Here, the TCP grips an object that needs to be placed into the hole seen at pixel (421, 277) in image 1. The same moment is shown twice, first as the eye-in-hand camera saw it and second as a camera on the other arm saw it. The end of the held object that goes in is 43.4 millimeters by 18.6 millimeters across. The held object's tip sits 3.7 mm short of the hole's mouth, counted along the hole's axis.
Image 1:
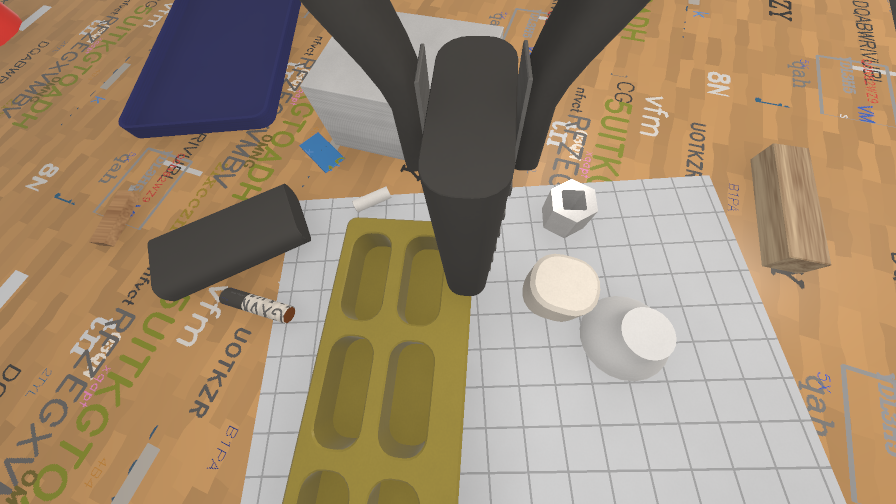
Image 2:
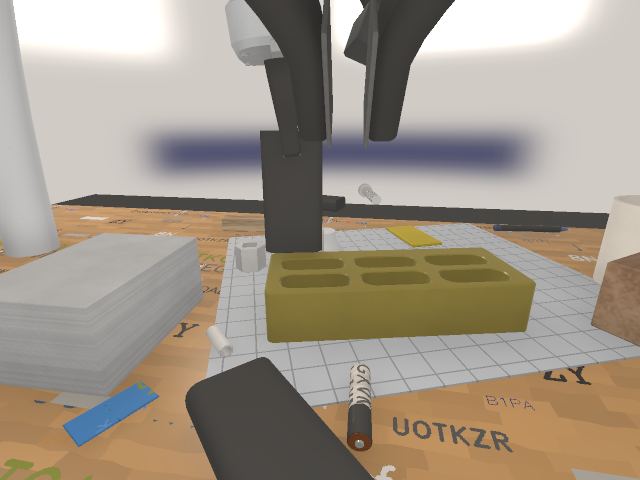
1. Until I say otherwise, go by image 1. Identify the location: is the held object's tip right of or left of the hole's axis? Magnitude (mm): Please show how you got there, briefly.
Leading end at [468, 252], hole at [421, 277]
Gap along the axis ≈ 3.7 mm
Pushed straight in, it lands at [468, 255]
Its miss has a component of 51.2 px right
Scale that way ≈ 2.01 px/mm
Offset = 51.2 / 2.01 = 25.5 mm
Answer: Right, 25.5 mm
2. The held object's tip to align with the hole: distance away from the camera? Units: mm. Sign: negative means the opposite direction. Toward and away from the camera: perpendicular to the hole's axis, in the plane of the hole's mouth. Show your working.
Image 1: leading end at [468, 252], hole at [421, 277]
Image 2: leading end at [294, 248], hole at [313, 263]
Let g be the gap along the axis, d the offset away from image 1's camera, and s the offset to the right in image 1
s ≈ 25.5 mm
In image 1 it looks -0.4 mm out along the axis: 0.3 g + 0.91 d - 0.28 s = -0.4
In image 2 it looks 11.7 mm out along the axis: 0.93 g - 0.13 d + 0.35 s = 11.7
Solving: g = 3.8 mm, d = 6.1 mm
Answer: -6.1
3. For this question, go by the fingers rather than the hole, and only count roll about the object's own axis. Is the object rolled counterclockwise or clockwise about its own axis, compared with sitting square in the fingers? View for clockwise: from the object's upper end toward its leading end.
Clockwise
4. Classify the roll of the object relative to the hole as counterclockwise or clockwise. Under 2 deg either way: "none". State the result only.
none
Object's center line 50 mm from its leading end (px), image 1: [469, 199]
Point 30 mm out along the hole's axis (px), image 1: [410, 257]
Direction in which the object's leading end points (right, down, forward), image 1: [0.06, 0.35, 0.94]
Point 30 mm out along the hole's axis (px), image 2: [312, 223]
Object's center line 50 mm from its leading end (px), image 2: [292, 184]
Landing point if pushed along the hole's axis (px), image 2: [294, 253]
